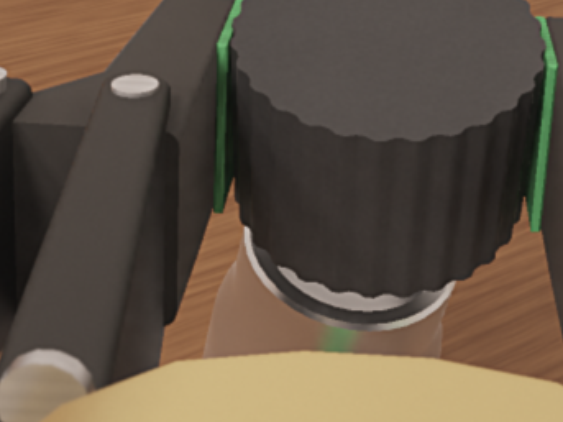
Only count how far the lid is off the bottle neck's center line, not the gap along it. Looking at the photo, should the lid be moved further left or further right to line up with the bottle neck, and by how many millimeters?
Further left, 1 mm
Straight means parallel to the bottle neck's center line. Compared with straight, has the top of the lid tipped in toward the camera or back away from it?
It has tipped 1.8 degrees in toward the camera.
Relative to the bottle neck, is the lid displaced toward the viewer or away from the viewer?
Toward the viewer
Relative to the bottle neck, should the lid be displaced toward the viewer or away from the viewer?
Away from the viewer
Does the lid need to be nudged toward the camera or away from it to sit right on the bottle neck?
Away from it
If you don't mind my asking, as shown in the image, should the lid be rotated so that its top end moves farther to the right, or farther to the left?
Its top end should move 9.3° farther to the right.
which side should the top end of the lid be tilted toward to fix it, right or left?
right
